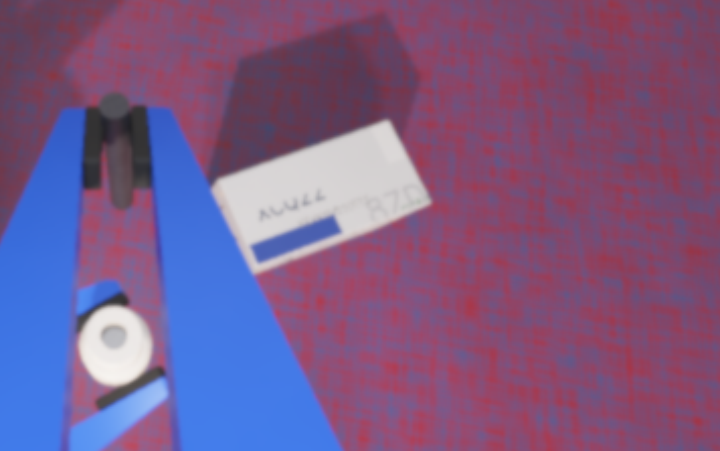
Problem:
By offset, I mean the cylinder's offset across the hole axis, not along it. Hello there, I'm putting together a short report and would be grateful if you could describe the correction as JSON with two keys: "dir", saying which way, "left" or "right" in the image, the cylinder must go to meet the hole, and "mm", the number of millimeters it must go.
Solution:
{"dir": "left", "mm": 2}
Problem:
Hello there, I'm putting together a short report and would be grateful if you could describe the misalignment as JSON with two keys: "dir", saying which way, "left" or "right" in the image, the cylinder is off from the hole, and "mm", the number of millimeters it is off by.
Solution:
{"dir": "right", "mm": 2}
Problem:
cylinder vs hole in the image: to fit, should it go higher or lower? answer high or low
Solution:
low
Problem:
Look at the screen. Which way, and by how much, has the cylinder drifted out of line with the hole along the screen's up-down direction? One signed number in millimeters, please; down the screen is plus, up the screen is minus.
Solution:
-22 mm
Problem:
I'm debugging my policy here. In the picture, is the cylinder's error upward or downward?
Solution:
Upward
